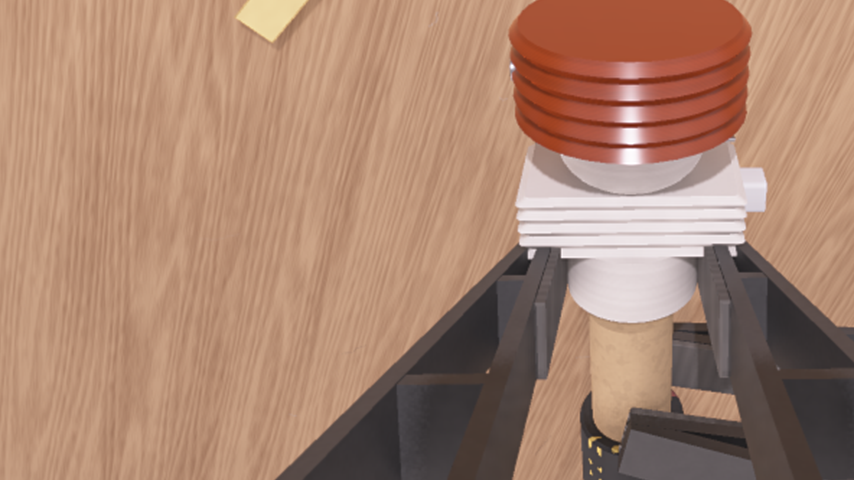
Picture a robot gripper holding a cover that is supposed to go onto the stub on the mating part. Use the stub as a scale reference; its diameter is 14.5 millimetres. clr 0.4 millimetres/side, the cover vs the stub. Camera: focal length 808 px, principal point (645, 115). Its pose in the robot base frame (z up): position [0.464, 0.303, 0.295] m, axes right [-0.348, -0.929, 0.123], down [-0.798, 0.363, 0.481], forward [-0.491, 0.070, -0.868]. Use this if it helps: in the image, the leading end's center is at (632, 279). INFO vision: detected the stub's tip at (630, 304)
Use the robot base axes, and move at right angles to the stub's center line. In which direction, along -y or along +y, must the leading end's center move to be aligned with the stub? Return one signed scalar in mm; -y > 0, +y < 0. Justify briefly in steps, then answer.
Move right ≈ -0.3 mm, along [-0.35, -0.93, 0.10]
Move to the far side ≈ -6.0 mm, along [-0.06, -0.09, -0.99]
y: -0.3 × -0.93 + -6.0 × -0.09 = 0.8 mm
So: -0.8
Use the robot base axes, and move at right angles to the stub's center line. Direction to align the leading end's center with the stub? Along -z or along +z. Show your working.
Move right ≈ -0.3 mm, along [-0.35, -0.93, 0.10]
Move to the far side ≈ -6.0 mm, along [-0.06, -0.09, -0.99]
z: -0.3 × 0.1 + -6.0 × -0.99 = 5.9 mm
So: +z
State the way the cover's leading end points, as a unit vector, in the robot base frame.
[-0.93, 0.35, 0.02]
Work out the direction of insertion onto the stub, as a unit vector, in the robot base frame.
[-0.93, 0.35, 0.02]
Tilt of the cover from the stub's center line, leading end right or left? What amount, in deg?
0°
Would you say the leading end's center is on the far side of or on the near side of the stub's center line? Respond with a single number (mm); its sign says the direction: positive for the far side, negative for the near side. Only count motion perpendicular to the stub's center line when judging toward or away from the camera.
6.0
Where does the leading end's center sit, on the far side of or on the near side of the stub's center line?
Far side
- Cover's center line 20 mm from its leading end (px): (631, 183)
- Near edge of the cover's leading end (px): (633, 324)
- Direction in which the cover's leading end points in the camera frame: [0.00, 0.89, 0.46]
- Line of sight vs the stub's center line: 49°
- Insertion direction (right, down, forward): [0.00, 0.89, 0.46]
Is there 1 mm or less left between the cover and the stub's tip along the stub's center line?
Yes
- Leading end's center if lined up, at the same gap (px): (630, 302)
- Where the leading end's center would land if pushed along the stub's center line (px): (632, 281)
